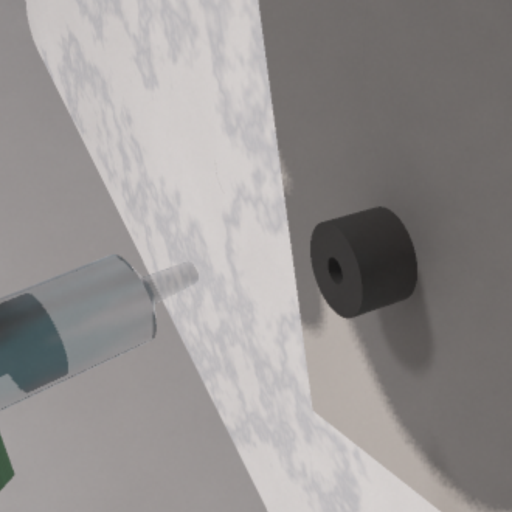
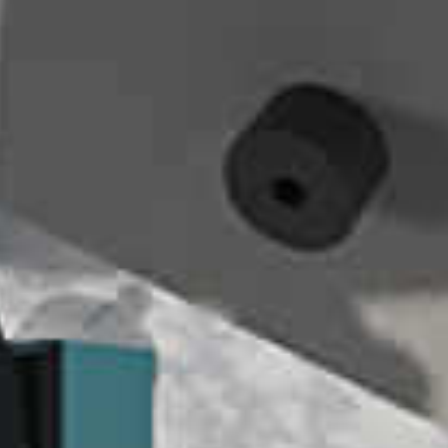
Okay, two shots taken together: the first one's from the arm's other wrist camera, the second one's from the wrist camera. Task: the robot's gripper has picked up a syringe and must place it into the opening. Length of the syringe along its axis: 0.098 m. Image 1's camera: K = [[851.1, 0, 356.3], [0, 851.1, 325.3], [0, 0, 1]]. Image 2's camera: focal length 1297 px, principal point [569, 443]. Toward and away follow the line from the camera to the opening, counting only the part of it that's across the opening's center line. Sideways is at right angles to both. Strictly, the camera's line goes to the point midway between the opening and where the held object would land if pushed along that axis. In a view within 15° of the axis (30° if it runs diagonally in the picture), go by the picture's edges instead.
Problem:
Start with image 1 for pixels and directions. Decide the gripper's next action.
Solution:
Tilt the syringe's tail end 7° up in the image and 8° away from the camera, pivoting on its tip. Shift the syringe 7.0 mm down in the image and 2.1 mm away from the camera. Then slide it straight in.
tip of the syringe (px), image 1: [192, 272]
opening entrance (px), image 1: [335, 270]
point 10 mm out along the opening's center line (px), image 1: [288, 285]
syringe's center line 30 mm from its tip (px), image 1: [23, 344]
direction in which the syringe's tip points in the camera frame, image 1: [0.74, -0.40, 0.55]
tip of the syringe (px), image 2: [137, 297]
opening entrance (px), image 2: [288, 193]
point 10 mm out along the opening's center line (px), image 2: [256, 237]
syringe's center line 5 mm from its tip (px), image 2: [120, 320]
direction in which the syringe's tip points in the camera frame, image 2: [0.14, -0.61, 0.78]
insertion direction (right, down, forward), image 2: [0.26, -0.69, 0.67]
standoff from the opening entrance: 27.0 mm
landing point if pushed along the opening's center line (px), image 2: [237, 171]
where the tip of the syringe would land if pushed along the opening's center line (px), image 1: [329, 232]

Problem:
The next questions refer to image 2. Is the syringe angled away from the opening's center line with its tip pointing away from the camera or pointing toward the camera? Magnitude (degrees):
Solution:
away, 10°

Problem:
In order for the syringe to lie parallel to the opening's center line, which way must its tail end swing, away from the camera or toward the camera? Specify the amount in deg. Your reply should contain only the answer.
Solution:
away, 10°
